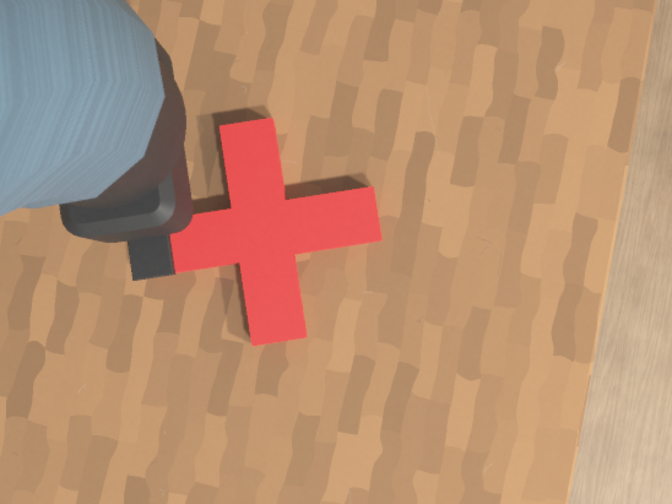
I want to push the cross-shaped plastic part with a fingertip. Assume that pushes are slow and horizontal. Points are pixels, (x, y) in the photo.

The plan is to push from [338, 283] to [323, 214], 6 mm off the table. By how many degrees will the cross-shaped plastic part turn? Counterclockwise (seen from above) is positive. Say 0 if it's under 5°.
23

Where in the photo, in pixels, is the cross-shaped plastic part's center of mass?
[263, 231]

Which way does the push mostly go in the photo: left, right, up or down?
up
